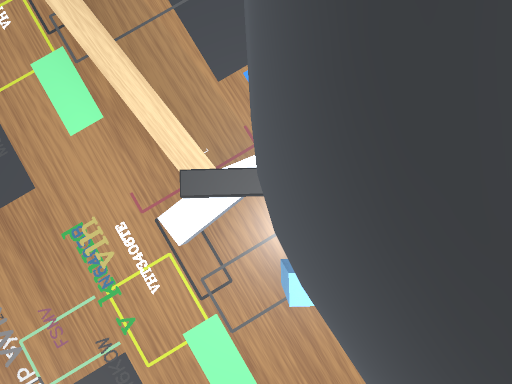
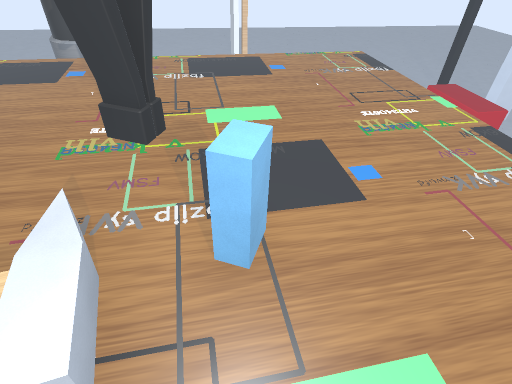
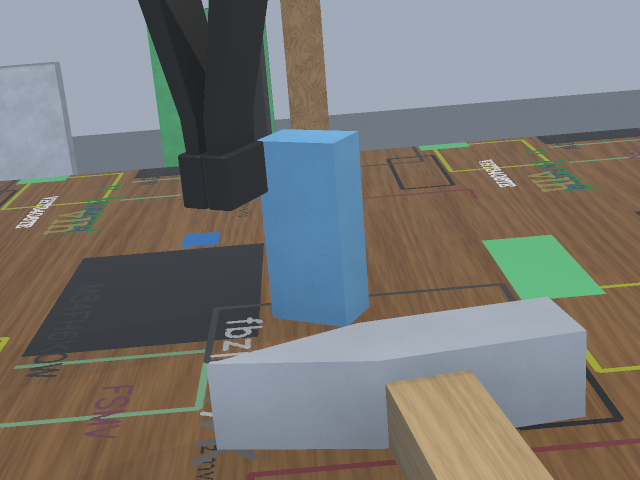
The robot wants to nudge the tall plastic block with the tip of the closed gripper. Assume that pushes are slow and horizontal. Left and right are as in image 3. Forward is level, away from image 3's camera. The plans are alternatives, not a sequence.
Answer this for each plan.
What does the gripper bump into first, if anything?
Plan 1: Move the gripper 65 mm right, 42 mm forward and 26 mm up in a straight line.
Nothing
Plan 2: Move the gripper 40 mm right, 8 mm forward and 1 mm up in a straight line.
Nothing
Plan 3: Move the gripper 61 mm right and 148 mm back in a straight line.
Nothing
